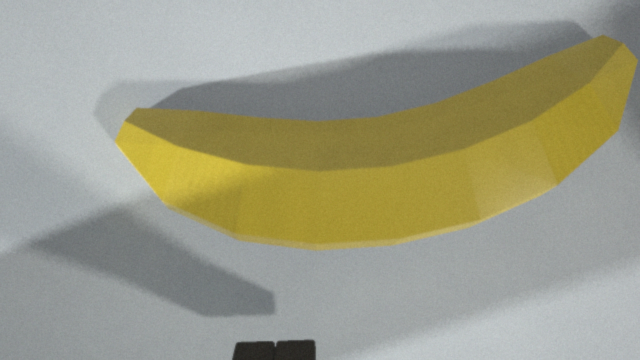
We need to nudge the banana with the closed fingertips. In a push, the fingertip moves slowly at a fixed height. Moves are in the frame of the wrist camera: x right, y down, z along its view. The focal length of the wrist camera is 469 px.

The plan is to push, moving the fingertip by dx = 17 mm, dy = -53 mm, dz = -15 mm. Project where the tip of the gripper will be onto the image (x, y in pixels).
(347, 133)

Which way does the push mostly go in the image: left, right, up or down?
up

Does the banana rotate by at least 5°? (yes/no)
yes
